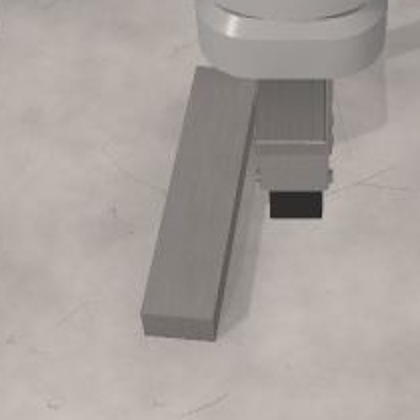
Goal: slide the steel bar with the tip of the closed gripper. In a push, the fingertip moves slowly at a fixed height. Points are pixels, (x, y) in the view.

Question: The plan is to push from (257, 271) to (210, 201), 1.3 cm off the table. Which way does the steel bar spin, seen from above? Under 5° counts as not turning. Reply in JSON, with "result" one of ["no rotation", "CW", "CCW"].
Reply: {"result": "CW"}
